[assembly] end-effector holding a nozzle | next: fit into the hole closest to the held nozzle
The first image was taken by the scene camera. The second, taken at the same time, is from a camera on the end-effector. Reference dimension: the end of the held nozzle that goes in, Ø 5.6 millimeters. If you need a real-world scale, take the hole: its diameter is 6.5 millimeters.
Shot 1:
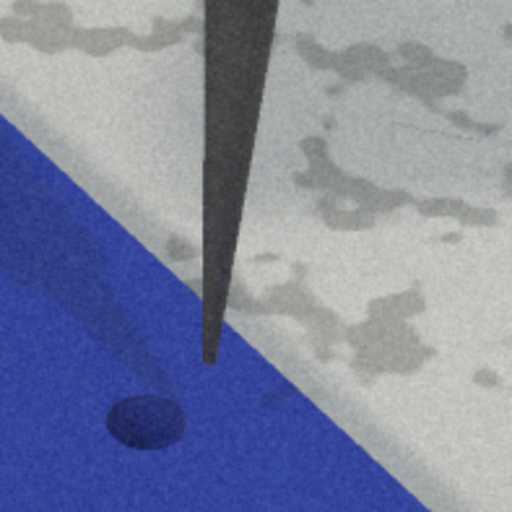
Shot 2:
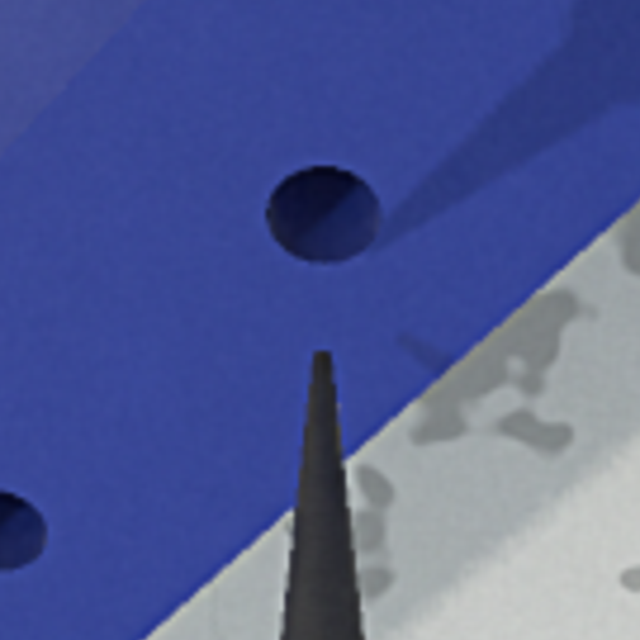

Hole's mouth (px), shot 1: (146, 422)
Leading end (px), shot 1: (209, 360)
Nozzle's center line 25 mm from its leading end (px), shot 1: (233, 95)
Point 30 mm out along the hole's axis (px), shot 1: (166, 117)
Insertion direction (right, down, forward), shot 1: [-0.01, 0.72, 0.69]
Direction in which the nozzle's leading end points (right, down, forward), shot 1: [-0.02, 0.74, 0.67]
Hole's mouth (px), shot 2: (323, 215)
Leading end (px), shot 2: (322, 358)
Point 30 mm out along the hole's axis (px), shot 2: (305, 553)
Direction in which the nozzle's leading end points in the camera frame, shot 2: [0.00, -0.64, 0.76]
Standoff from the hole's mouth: 7.4 mm
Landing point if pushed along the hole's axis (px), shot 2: (326, 283)
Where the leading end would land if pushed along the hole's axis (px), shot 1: (203, 431)
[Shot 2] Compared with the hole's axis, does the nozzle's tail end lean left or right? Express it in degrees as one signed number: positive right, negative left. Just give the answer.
2
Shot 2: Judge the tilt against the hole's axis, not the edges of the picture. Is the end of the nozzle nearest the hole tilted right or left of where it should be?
left
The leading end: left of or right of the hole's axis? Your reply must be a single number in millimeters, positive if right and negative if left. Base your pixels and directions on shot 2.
0.3
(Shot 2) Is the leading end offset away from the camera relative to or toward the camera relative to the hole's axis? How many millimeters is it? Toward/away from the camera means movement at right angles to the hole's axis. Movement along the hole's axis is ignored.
Away, 4.5 mm
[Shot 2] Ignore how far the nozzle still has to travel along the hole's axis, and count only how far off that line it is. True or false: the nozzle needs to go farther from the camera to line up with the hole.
False
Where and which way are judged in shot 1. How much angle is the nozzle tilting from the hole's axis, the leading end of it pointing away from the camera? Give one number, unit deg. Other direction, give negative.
-2
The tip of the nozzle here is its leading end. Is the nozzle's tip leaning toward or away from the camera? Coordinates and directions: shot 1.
It's leaning toward the camera.
